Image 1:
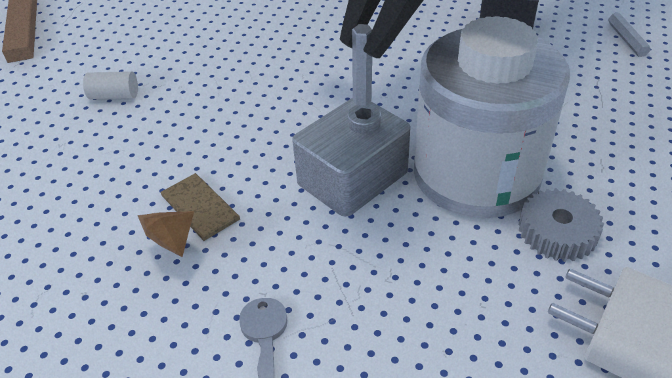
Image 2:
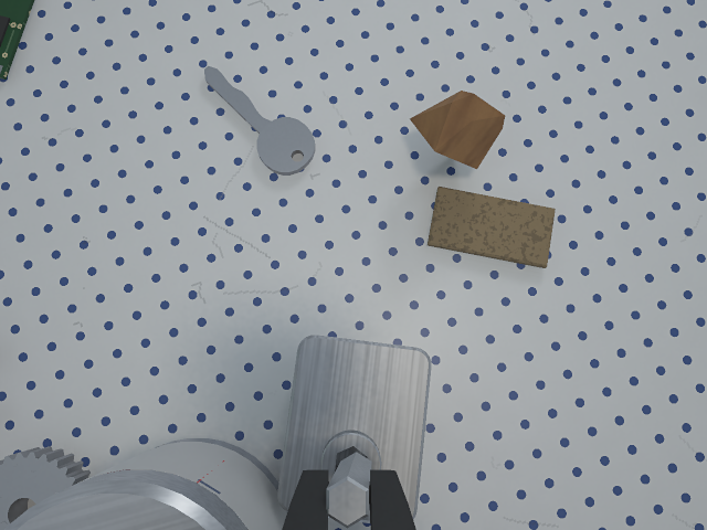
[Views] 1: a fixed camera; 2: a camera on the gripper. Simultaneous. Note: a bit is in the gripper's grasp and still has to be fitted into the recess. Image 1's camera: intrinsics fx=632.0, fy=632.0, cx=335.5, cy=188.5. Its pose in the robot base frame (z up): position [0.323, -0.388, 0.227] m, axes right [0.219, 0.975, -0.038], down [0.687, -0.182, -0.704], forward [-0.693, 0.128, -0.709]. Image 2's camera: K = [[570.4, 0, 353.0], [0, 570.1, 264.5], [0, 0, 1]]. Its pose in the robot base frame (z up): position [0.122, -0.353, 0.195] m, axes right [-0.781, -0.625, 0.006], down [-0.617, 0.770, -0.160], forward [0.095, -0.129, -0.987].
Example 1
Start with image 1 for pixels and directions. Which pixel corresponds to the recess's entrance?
(364,113)

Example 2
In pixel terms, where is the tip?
(362,100)

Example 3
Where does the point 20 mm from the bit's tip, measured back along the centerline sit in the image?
(362,64)

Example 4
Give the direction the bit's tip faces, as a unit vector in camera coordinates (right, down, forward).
[0.03, 0.65, 0.76]

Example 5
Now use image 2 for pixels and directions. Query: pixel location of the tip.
(356,470)

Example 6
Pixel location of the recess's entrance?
(351,464)

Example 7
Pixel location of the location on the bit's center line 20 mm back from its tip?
(352,484)

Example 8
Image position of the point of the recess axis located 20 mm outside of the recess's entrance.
(351,482)

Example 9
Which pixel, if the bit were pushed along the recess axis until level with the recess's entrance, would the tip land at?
(356,465)

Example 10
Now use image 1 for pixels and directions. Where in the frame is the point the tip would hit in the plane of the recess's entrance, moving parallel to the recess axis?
(362,112)

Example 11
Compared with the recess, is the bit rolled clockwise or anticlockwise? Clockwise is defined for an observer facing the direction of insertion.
anticlockwise

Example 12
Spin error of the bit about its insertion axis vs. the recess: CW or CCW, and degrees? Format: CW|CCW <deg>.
CCW 7

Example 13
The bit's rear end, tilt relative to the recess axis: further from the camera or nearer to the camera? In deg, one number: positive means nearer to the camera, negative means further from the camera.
4

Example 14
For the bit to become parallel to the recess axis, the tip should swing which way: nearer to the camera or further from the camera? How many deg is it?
nearer, 4°

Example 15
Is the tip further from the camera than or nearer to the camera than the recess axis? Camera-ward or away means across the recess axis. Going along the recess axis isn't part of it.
further

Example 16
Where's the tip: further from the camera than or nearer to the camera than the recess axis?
further
